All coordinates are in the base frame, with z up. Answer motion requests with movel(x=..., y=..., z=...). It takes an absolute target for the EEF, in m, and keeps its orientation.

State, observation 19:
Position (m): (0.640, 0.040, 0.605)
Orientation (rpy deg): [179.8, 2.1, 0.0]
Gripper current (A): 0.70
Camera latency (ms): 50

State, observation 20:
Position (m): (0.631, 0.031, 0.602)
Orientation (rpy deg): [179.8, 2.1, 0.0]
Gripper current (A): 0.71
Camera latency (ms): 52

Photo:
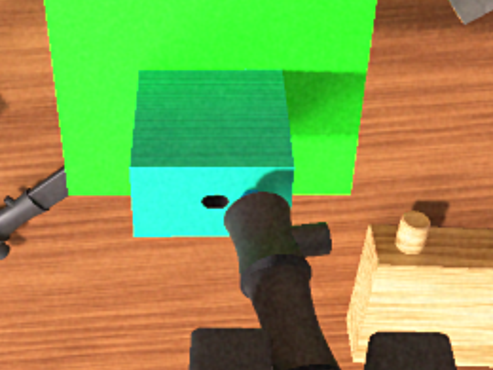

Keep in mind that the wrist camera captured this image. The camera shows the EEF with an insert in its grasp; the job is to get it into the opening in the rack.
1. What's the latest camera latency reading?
52 ms
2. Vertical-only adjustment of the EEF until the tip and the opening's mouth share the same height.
movel(x=0.631, y=0.031, z=0.602)
